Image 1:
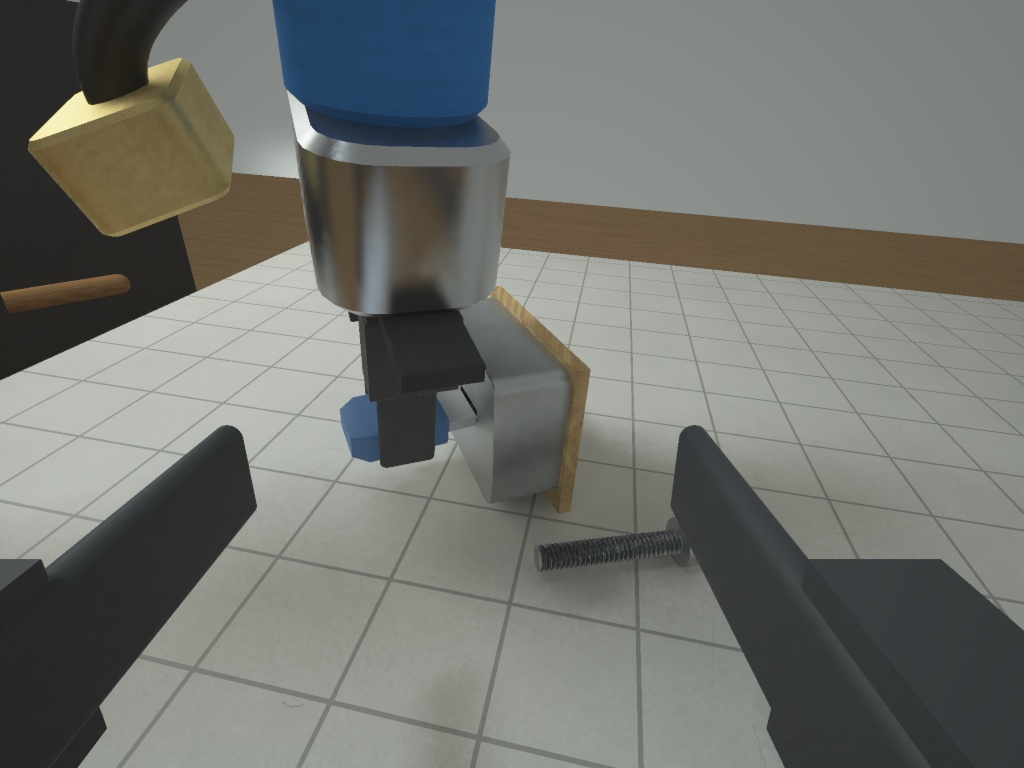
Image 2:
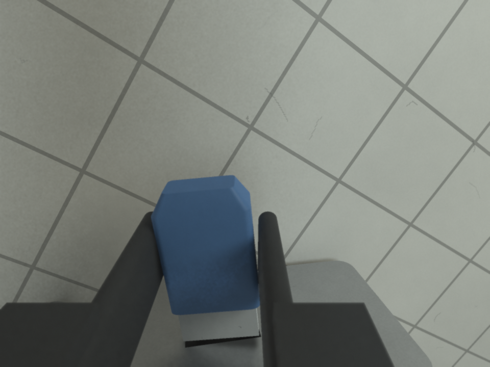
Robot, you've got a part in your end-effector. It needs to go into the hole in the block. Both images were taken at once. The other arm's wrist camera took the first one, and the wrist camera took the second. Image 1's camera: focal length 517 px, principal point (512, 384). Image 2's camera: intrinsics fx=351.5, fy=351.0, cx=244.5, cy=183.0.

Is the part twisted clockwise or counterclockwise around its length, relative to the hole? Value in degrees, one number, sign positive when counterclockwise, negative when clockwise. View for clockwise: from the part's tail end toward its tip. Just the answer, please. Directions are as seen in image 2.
-10

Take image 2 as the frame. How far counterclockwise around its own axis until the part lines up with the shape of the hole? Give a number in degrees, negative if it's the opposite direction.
10

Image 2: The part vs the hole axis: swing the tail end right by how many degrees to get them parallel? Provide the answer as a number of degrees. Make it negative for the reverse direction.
6
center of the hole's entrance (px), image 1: (468, 405)
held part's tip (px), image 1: (465, 405)
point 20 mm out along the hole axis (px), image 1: (422, 412)
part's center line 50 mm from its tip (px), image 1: (347, 432)
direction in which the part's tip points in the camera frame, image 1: [0.89, -0.19, 0.42]
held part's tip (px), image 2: (222, 328)
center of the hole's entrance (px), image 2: (222, 331)
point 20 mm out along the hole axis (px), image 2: (220, 280)
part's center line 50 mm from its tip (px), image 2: (199, 185)
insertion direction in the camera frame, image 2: [0.00, 0.94, 0.35]
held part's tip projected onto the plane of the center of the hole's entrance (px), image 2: (222, 332)
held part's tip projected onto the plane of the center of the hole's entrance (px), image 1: (468, 405)

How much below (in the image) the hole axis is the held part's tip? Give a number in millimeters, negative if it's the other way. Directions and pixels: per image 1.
0.0

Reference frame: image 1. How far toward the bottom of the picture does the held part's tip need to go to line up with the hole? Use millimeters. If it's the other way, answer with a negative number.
0.0
